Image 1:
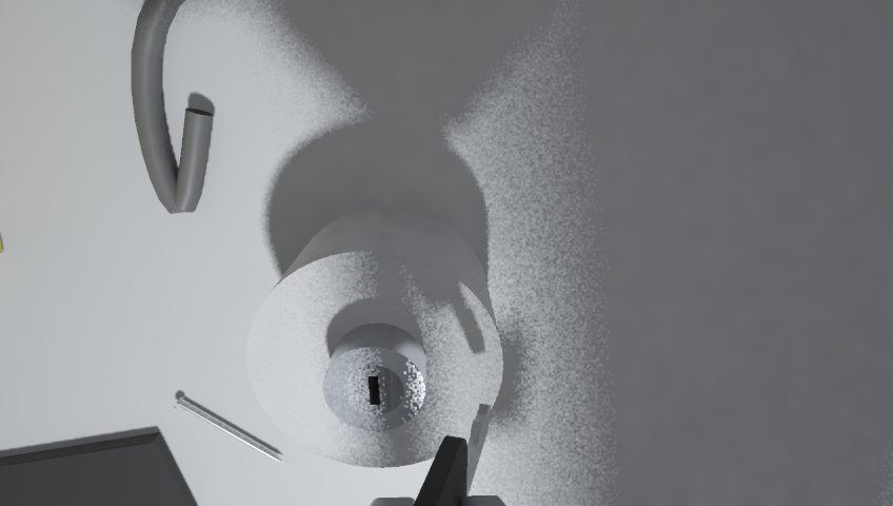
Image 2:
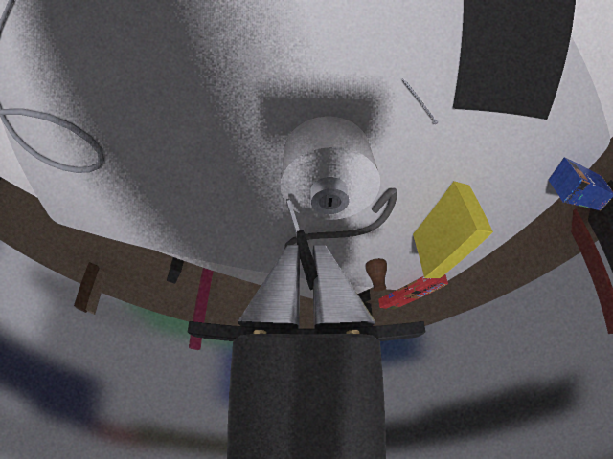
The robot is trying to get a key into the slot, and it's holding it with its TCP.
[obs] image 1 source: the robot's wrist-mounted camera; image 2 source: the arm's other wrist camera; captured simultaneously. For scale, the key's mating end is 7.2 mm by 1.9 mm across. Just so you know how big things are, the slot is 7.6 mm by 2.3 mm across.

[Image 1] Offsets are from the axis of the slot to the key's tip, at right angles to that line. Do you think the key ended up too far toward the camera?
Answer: No
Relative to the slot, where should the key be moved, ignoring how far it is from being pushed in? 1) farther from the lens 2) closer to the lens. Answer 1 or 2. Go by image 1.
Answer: 2
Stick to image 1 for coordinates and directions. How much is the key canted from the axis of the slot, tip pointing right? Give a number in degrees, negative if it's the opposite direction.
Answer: 17
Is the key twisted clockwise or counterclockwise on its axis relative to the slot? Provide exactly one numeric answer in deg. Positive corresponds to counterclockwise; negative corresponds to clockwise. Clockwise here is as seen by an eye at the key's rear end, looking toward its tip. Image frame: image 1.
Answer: 0
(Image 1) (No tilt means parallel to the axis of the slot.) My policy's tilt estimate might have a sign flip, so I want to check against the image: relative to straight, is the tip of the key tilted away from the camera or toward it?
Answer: The tip is tilted away from the camera.
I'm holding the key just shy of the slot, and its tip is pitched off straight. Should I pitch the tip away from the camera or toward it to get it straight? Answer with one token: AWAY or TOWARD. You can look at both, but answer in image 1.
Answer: TOWARD
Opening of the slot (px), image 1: (374, 390)
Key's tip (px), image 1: (486, 408)
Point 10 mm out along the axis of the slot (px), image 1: (367, 422)
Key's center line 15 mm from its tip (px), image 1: (471, 451)
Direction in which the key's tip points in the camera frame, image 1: [0.27, -0.23, 0.94]
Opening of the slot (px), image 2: (330, 202)
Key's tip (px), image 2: (287, 199)
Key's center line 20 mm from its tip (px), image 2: (296, 229)
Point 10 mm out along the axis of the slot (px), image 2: (331, 215)
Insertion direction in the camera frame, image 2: [0.00, -0.81, 0.59]
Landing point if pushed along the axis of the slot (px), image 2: (287, 197)
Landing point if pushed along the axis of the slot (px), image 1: (485, 403)
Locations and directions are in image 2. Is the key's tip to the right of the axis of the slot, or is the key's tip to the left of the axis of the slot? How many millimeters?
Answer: 25 mm left
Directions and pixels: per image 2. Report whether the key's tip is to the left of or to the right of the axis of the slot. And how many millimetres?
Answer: 25 mm left
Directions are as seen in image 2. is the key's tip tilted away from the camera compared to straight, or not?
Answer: no
